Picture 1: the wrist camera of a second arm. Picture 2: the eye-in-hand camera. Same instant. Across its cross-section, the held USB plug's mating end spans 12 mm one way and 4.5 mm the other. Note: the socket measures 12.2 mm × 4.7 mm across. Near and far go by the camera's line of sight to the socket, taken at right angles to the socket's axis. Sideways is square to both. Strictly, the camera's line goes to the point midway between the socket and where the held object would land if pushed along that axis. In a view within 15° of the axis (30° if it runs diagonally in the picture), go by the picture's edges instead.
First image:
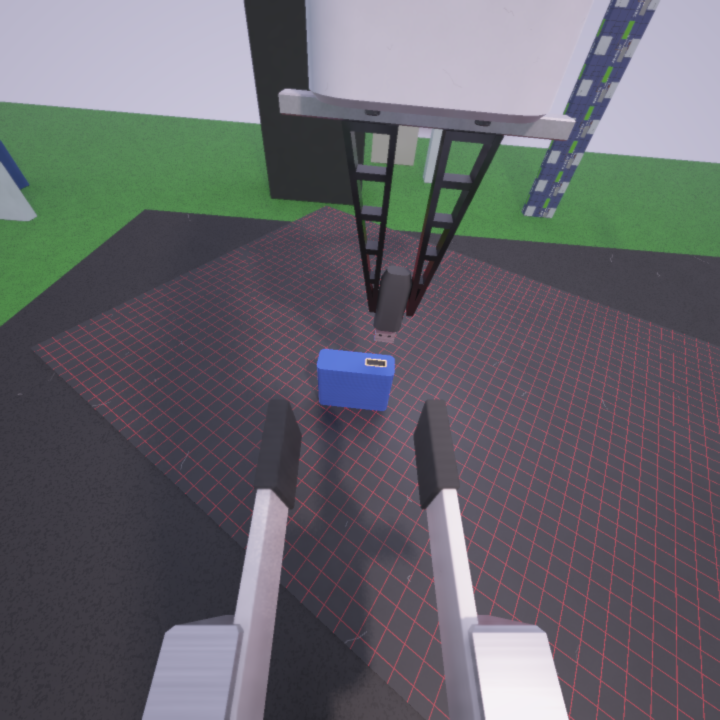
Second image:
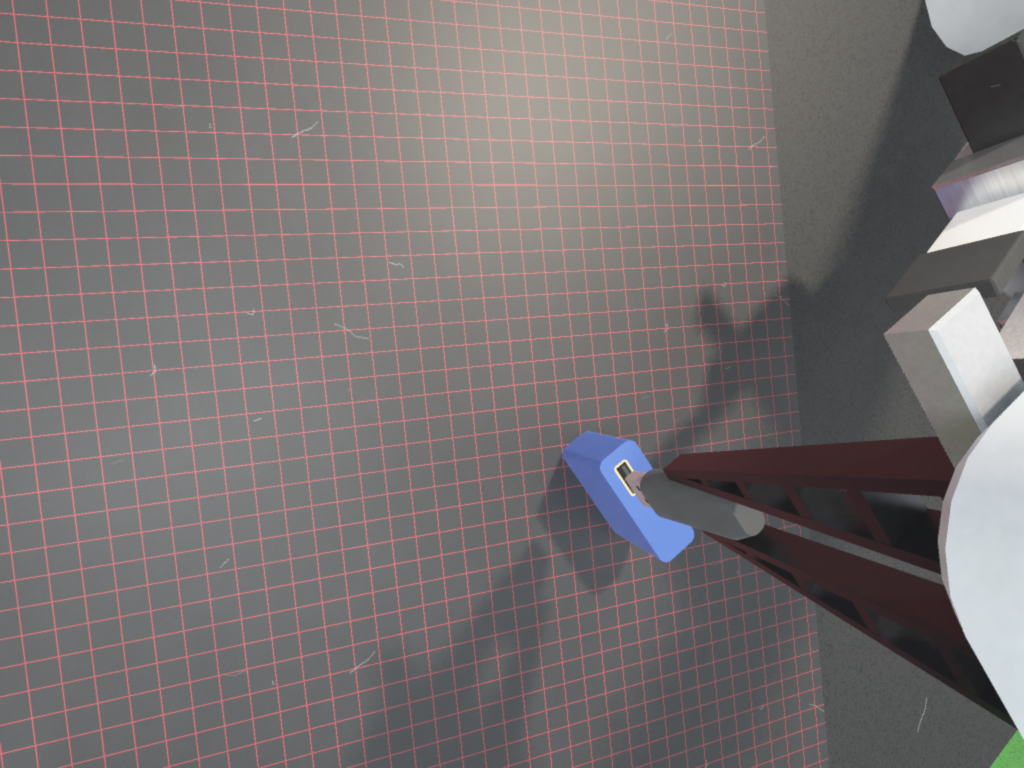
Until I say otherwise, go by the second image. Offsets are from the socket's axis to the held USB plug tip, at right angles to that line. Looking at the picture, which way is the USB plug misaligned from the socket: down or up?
Down

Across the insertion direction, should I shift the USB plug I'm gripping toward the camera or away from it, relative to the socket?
I should shift it away from the camera.

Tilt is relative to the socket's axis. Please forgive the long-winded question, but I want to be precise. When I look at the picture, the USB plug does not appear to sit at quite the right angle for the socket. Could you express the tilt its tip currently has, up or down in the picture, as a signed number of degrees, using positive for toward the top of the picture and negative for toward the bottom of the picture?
-5°
